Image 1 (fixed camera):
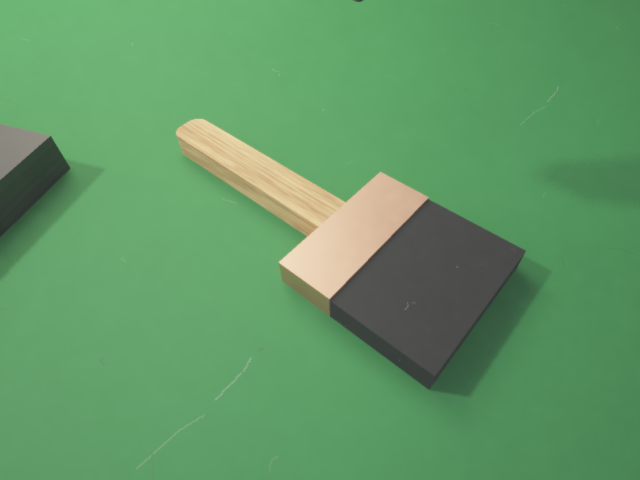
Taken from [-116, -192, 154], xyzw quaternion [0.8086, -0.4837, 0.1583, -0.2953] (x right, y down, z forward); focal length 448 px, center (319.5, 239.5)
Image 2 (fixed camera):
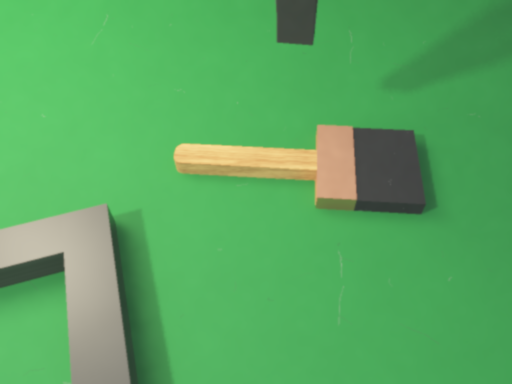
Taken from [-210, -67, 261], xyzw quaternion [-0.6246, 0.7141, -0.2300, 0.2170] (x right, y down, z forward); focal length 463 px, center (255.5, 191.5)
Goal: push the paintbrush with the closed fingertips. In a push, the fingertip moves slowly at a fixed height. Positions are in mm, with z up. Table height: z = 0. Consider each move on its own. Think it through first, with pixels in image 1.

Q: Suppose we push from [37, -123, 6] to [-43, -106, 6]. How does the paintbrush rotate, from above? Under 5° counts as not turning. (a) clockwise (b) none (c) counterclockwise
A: Center of mass: [346, 231]
Path: [357, 165] to [233, 270]
Looking along the push, its line passes 23 mm right of the center of mass.
Pushing on the right turns it counterclockwise.
Answer: c

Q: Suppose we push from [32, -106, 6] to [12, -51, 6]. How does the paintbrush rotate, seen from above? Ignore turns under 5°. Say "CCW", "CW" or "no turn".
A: Center of mass: [346, 231]
Path: [321, 160] to [209, 151]
Looking along the push, its line passes 45 mm right of the center of mass.
Pushing on the right turns it counterclockwise.
Answer: CCW
